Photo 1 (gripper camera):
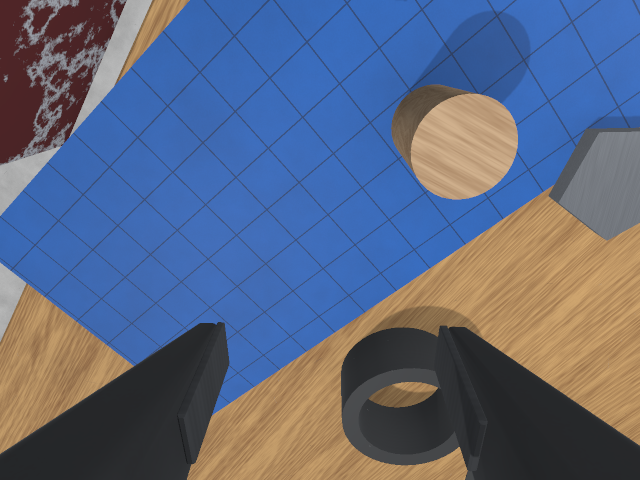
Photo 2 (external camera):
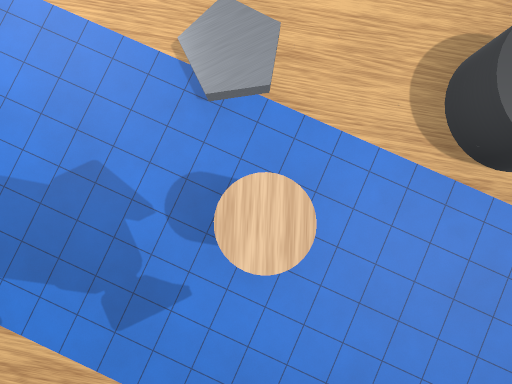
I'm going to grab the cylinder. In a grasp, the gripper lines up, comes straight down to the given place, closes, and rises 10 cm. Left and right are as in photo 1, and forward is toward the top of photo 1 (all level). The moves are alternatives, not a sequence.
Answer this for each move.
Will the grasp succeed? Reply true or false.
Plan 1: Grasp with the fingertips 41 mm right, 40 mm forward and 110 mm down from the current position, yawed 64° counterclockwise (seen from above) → false
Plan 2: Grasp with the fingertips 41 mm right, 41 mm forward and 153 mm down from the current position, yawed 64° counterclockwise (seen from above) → false
